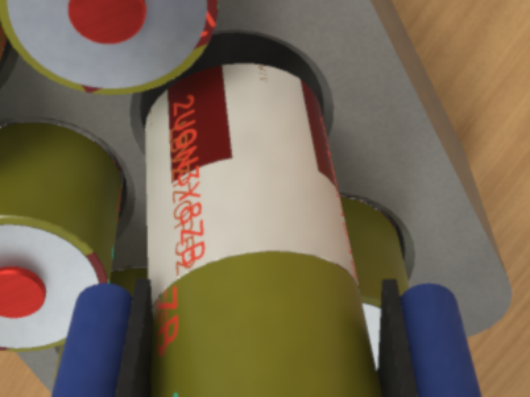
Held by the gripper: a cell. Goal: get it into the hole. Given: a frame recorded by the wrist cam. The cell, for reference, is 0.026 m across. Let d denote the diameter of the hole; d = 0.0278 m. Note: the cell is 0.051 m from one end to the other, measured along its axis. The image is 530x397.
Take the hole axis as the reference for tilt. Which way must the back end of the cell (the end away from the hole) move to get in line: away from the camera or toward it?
Toward it
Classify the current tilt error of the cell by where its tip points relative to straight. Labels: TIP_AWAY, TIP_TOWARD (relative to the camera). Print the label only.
TIP_TOWARD
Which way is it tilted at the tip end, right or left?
left
